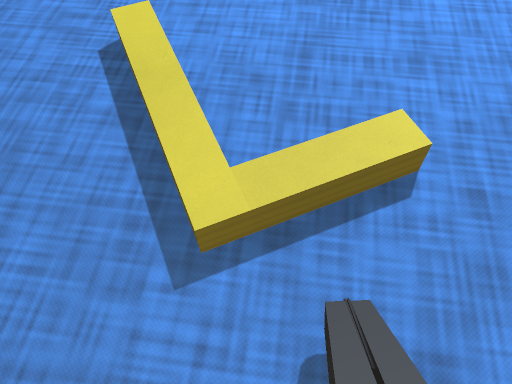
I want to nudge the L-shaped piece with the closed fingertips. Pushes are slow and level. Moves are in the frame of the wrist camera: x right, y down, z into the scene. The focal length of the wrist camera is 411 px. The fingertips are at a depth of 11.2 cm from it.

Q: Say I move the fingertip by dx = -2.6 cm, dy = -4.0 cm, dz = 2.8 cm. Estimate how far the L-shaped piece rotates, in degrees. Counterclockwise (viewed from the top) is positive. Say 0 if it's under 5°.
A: 0
